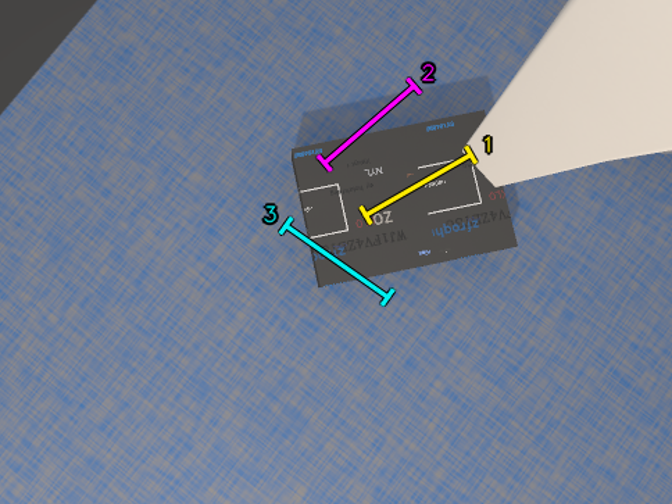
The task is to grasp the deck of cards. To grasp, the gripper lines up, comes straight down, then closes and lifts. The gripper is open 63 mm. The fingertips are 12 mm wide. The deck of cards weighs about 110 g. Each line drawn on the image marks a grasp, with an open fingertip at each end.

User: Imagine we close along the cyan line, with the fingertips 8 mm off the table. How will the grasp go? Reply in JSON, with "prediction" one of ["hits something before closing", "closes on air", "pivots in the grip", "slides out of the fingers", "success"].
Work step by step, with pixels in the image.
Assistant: Open fingertips: (285, 225) and (387, 297)
Way in: clear.
The fingers overlap it by 11 mm from their tips.
They meet a corner or a slope.
That's too steep for friction to hold.
Answer: {"prediction": "slides out of the fingers"}
